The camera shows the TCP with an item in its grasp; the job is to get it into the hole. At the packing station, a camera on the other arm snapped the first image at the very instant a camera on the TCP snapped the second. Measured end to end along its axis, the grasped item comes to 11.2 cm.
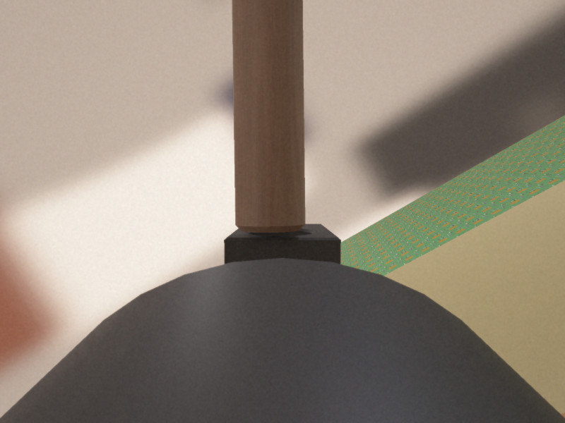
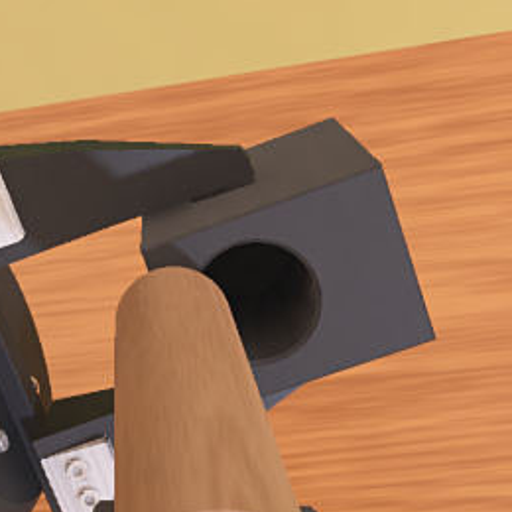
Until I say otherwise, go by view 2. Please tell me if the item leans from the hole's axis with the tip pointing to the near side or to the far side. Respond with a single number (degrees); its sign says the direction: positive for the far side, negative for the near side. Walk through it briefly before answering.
Tip at [172, 320]
50 mm back along its center line: [187, 408]
If it were straight, that would be at [175, 416]
The difference has a component of 6.1 px to the near side
At about 5.8 px/mm, that's 6.1 / 5.8 = 1.1 mm
Its tail end leans asin(1.1 / 50) = 1° that way, so its tip points to the far side
Answer: +1
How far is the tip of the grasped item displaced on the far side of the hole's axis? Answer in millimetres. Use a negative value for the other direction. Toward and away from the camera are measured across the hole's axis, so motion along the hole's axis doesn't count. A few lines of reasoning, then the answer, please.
View 2: tip at [172, 320], hole at [255, 303]
View 1: tip at [270, 230], hole at [280, 231]
Let g be the gap along the axis, d the offset away from view 2's camera, and s the offset to the right in view 2
s ≈ -17.0 mm
In view 2 it looks -1.0 mm out along the axis: 0.31 g + 0.95 d + 0.11 s = -1.0
In view 1 it looks 0.4 mm out along the axis: 0.99 g - 0.02 d + 0.12 s = 0.4
Solving: g = 2.5 mm, d = 0.1 mm
Answer: +0.1
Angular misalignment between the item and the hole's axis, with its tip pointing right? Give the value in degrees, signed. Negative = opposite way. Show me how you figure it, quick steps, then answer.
Tip at [172, 320]
50 mm back along its center line: [187, 408]
If it were straight, that would be at [175, 416]
The difference has a component of 12.6 px right
At about 6.25 px/mm, that's 12.6 / 6.25 = 2.0 mm
Its tail end leans asin(2.0 / 50) = 2° that way, so its tip points left
Answer: -2
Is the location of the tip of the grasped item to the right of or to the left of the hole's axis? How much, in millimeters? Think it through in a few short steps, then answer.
Tip at [172, 320], hole at [255, 303]
Gap along the axis ≈ 2.4 mm
Pushed straight in, it lands at [172, 316]
Its miss has a component of 83.7 px left
Scale that way ≈ 4.93 px/mm
Offset = 83.7 / 4.93 = 17.0 mm
Answer: Left, 17.0 mm
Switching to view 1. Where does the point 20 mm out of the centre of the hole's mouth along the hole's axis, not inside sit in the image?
[280, 179]
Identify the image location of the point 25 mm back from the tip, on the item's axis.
[269, 155]
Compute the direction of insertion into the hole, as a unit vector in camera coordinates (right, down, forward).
[0.00, 1.00, 0.06]
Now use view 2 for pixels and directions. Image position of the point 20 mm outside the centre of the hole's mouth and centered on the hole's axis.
[263, 335]
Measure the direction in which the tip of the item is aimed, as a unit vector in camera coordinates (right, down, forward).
[0.00, -0.27, 0.96]
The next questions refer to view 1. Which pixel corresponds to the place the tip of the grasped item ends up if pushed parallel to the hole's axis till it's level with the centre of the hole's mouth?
[270, 237]
